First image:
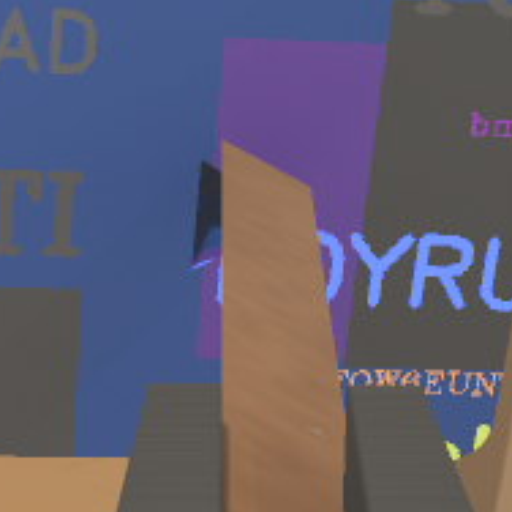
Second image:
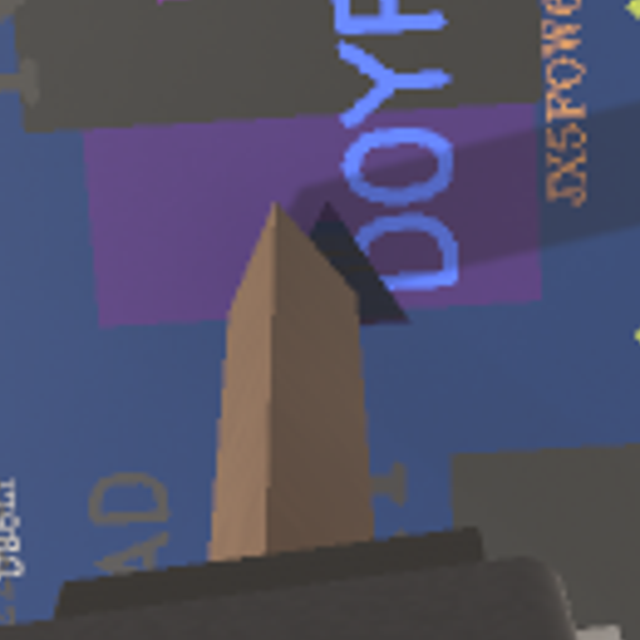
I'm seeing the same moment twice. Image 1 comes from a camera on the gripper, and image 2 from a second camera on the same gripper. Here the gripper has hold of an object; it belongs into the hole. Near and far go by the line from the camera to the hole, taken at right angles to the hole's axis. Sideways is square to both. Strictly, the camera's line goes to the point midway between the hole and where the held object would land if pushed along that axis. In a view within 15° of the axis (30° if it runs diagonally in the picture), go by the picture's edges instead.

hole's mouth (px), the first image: (230, 216)
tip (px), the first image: (251, 187)
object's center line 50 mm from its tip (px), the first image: (262, 405)
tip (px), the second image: (286, 269)
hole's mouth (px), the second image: (332, 285)
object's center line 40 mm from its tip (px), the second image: (284, 492)
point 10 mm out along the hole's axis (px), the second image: (334, 317)
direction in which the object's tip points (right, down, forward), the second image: [0.00, -0.34, 0.94]
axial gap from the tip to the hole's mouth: 1 mm
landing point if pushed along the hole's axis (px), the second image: (286, 267)
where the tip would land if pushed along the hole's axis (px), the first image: (250, 184)

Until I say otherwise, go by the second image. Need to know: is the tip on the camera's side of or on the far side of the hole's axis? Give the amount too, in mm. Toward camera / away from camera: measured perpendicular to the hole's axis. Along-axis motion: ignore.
camera's side, 2 mm

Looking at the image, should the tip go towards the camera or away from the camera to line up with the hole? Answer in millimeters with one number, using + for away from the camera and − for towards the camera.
2

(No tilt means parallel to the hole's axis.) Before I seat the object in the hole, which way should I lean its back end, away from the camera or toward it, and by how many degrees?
Toward the camera, by 8 degrees.

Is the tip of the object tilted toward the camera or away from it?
toward

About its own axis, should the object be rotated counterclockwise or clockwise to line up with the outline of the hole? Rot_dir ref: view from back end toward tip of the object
clockwise

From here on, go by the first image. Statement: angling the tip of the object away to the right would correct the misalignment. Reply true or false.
false

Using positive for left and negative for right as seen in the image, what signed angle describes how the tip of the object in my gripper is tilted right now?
-7°
